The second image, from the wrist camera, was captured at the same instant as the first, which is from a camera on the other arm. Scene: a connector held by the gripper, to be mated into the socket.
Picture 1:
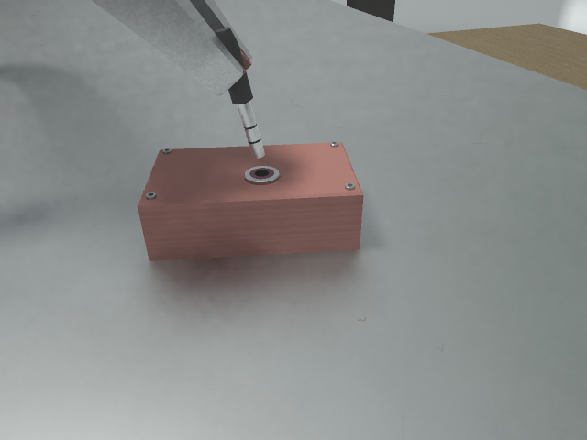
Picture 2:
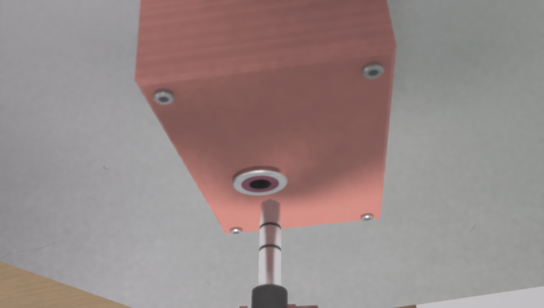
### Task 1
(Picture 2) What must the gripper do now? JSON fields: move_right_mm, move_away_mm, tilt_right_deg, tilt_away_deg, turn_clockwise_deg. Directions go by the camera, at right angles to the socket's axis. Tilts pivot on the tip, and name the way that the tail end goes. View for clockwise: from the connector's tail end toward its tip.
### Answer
{"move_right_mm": -3.0, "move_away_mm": 1.3, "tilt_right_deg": 4, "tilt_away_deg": 11, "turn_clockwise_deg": 0}
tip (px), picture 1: (259, 157)
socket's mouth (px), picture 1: (261, 173)
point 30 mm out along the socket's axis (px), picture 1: (258, 114)
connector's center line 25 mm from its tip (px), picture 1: (245, 109)
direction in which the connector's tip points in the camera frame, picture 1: [0.21, 0.80, 0.56]
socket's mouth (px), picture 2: (260, 184)
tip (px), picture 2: (270, 203)
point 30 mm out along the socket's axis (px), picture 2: (265, 276)
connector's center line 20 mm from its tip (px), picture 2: (270, 260)
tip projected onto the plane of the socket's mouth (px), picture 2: (269, 181)
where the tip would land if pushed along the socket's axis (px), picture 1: (260, 170)
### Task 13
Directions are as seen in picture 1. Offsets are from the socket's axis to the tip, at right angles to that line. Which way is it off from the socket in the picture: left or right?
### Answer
Left
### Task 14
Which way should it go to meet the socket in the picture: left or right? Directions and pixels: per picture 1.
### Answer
Right
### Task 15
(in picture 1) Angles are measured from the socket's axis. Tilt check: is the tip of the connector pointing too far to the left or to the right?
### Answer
right
